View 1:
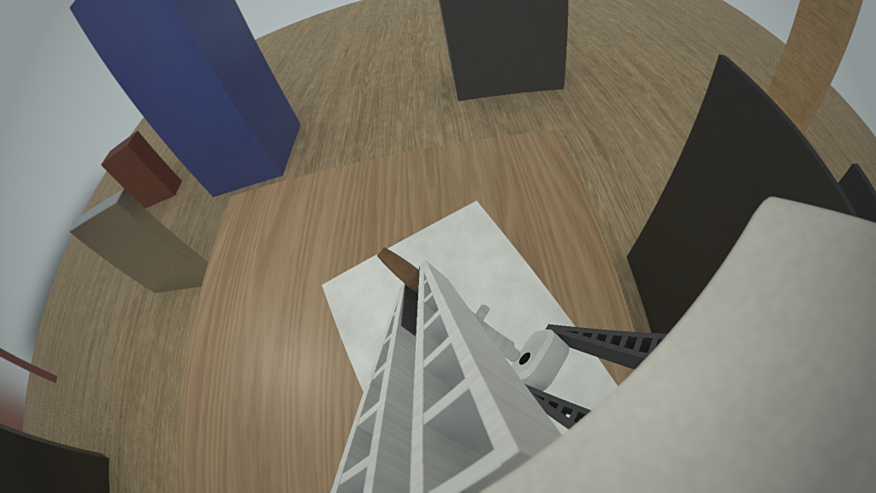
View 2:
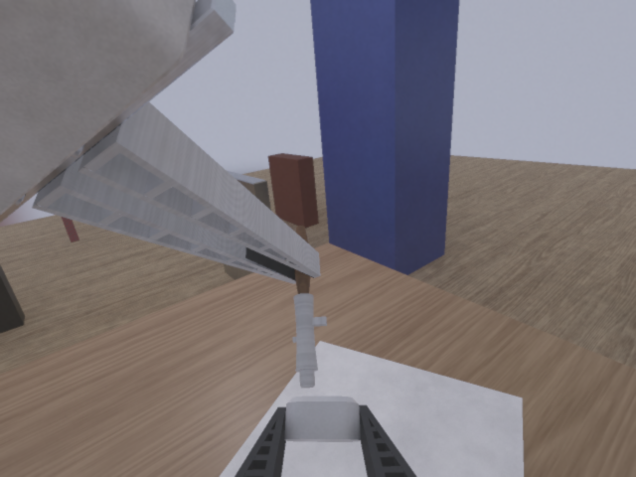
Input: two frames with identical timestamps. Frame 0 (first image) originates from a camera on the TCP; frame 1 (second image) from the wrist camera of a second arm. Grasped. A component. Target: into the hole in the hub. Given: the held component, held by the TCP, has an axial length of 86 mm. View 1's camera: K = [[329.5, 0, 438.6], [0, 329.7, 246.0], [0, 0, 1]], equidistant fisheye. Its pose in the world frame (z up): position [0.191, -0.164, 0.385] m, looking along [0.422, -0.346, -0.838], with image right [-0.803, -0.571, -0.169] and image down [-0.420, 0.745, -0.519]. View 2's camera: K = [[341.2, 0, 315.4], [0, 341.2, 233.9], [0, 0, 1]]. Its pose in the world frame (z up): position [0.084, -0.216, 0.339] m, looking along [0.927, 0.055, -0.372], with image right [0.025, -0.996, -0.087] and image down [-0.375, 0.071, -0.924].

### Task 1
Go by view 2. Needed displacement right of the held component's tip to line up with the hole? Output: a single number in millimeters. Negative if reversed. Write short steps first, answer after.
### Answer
Leading end at (307, 387), hole at (312, 399)
Gap along the axis ≈ 5.0 mm
Pushed straight in, it lands at (307, 399)
Its miss has a component of 5.0 px left
Scale that way ≈ 2.22 px/mm
Offset = 5.0 / 2.22 = 2.3 mm
Answer: +2.3
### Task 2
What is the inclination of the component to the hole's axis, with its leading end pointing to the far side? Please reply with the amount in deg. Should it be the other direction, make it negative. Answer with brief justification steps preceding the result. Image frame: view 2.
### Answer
Leading end at (307, 387)
50 mm back along its center line: (303, 285)
If it were straight, that would be at (309, 287)
The difference has a component of 2.4 px to the near side
At about 0.8 px/mm, that's 2.4 / 0.8 = 3.0 mm
Its tail end leans asin(3.0 / 50) = 3° that way, so its leading end points to the far side
Answer: +3
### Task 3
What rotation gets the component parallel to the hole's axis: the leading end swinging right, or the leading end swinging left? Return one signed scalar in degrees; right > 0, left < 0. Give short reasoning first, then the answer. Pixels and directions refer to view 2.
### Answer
Leading end at (307, 387)
50 mm back along its center line: (303, 285)
If it were straight, that would be at (309, 287)
The difference has a component of 6.6 px left
At about 1.86 px/mm, that's 6.6 / 1.86 = 3.5 mm
Its tail end leans asin(3.5 / 50) = 4° that way, so its leading end points right
Answer: -4
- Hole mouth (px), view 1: (524, 358)
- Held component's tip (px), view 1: (516, 356)
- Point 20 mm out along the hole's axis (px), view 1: (498, 336)
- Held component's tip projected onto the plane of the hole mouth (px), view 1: (522, 362)
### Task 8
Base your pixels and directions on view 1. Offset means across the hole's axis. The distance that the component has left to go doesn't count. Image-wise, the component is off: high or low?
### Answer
Low
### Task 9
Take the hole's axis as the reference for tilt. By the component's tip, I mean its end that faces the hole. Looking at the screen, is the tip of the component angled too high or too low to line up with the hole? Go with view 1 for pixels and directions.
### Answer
Too high
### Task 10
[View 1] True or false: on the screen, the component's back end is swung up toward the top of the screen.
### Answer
False
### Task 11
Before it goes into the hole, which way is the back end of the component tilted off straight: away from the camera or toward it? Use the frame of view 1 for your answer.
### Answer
The back end is tilted 5° toward the camera.
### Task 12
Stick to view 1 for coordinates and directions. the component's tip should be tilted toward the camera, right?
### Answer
yes
